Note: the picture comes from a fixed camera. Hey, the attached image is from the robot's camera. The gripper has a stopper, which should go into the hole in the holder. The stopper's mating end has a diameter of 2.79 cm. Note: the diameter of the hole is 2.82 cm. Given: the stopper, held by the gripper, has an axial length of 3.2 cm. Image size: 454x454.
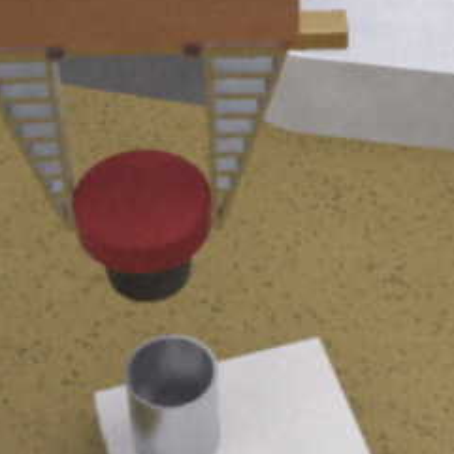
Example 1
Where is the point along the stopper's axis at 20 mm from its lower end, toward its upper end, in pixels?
[144, 224]
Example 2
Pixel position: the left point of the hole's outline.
[128, 375]
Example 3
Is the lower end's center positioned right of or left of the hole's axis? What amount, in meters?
0.004 m left
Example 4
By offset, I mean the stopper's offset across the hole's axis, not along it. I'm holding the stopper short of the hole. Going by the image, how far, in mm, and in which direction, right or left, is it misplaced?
4 mm, left
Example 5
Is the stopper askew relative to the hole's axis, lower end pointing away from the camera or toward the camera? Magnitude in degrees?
1 deg away
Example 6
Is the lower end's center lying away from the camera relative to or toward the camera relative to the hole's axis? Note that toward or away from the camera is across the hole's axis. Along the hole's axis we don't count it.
away
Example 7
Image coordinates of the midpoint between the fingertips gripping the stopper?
[145, 225]
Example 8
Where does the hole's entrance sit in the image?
[171, 371]
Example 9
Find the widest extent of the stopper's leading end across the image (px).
84
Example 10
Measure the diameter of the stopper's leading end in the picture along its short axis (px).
63
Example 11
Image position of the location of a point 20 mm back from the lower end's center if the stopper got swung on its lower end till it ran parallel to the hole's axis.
[144, 224]
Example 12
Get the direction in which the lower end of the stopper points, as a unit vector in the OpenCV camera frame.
[0.03, 0.65, 0.76]
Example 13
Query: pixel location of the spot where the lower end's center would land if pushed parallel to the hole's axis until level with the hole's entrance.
[158, 367]
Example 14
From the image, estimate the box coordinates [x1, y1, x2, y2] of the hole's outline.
[128, 337, 213, 406]
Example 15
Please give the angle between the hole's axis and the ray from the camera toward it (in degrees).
37
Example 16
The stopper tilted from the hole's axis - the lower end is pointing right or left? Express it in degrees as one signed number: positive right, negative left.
0
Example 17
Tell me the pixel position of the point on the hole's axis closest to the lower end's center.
[163, 274]
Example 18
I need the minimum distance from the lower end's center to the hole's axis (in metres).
0.005
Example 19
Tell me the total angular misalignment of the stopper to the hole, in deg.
1
